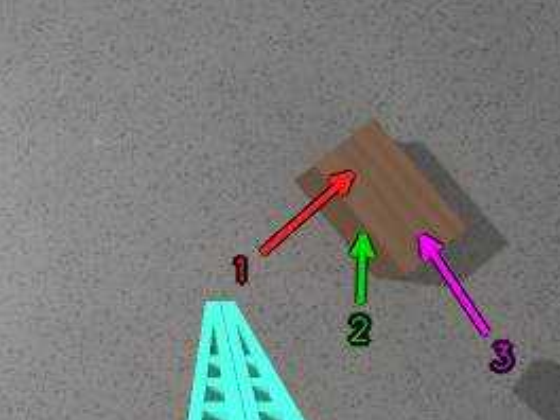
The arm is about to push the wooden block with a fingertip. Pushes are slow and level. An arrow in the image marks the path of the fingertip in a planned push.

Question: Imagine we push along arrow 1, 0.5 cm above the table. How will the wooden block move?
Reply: It slides, and turns clockwise by about 35° (seen from above).
